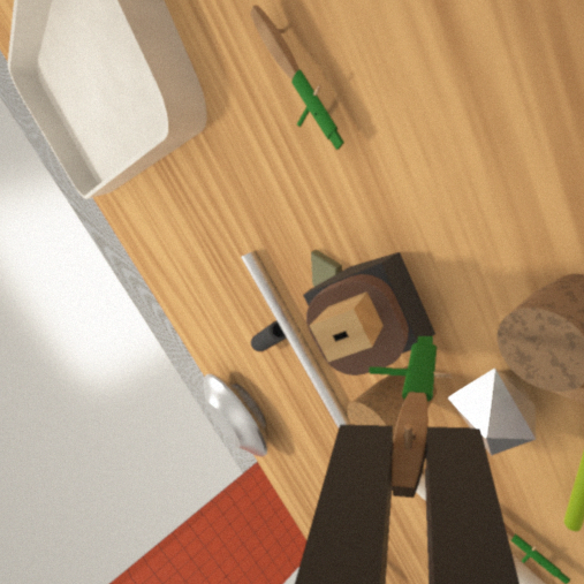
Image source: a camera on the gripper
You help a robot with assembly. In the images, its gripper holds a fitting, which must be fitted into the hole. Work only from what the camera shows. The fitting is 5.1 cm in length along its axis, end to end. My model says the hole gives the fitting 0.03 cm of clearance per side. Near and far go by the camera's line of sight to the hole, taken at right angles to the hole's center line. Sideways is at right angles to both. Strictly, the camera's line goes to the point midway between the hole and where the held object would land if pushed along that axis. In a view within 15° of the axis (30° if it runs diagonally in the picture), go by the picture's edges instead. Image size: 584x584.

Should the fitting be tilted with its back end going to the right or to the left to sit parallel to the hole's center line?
Left
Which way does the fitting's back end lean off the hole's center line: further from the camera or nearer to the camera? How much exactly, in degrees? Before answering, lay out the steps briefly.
If it were straight, the fitting would be seen about 25° from end-on
It's seen about 28° from end-on
Its back end leans 28 - 25 = 3° further from the camera, so its leading end points nearer to the camera
=> Further, 3°
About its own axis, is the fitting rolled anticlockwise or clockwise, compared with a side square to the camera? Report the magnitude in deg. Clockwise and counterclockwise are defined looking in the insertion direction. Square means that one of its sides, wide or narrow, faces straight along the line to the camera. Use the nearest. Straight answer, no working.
Anticlockwise, 7°
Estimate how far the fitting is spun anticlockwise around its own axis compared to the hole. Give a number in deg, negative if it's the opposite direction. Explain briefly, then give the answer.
Across its leading end, its midline runs from (418, 338) to (433, 338)
Matched to the hole, that would run from (419, 340) to (432, 336)
So it's rolled about 23° clockwise
=> -23
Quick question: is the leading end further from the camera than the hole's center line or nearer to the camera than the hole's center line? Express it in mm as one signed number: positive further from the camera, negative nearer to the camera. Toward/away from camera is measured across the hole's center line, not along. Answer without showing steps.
-17.4
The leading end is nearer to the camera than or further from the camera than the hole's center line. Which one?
Nearer
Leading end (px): (425, 338)
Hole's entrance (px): (340, 336)
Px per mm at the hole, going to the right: 3.2
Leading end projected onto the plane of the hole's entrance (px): (429, 323)
